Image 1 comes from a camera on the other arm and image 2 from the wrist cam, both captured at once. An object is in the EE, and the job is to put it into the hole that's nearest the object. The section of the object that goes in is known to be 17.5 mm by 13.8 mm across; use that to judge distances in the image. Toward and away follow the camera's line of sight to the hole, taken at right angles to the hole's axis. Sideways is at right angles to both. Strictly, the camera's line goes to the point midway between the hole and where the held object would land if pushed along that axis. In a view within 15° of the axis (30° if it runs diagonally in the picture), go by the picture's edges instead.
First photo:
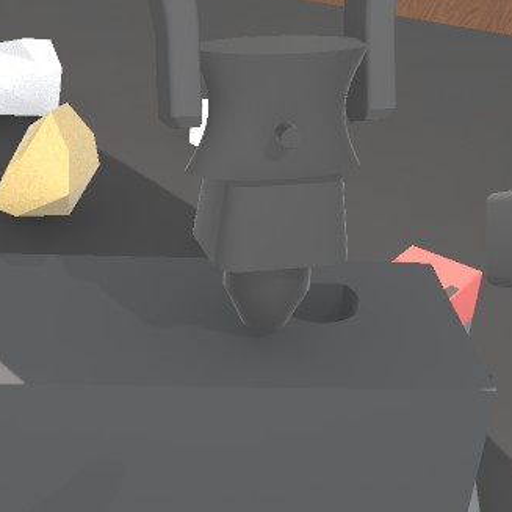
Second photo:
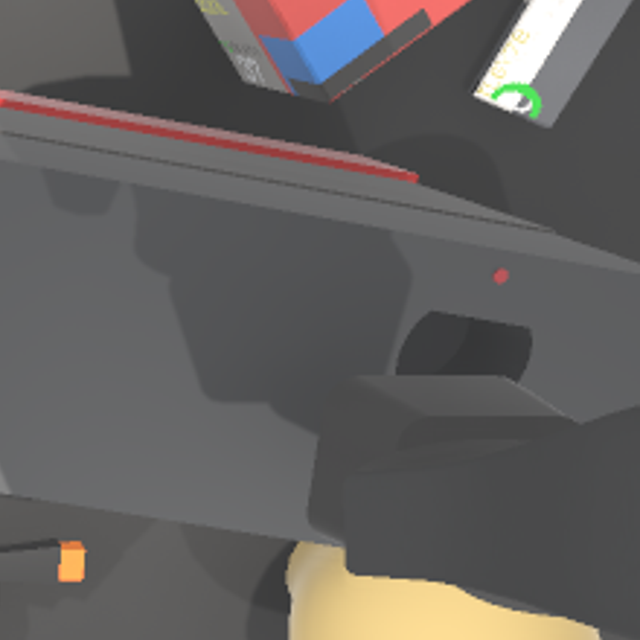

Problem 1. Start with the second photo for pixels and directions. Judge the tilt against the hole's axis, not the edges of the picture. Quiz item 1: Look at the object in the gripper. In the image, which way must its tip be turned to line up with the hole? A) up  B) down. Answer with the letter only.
A
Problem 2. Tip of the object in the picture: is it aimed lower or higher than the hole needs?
lower
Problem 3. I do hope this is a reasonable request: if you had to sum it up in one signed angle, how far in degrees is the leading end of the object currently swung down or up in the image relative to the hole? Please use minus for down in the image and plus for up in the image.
-5.2°
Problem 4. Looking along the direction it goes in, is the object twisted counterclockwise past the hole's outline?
Yes.
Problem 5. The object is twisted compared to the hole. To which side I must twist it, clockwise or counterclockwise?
Clockwise
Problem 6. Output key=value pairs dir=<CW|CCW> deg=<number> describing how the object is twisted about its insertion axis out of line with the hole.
dir=CCW deg=9.7
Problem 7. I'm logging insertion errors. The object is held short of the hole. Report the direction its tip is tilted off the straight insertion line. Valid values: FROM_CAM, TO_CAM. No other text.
FROM_CAM
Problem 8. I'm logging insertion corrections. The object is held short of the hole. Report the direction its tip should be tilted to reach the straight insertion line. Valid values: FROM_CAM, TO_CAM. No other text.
TO_CAM
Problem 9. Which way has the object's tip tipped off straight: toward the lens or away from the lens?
Away from the lens, by 3.7°.
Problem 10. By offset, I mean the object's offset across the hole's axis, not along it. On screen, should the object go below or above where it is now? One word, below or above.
above
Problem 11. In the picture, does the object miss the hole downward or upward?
It misses downward in the picture.
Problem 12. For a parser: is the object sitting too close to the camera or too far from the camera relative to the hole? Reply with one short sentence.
It is too close to the camera.
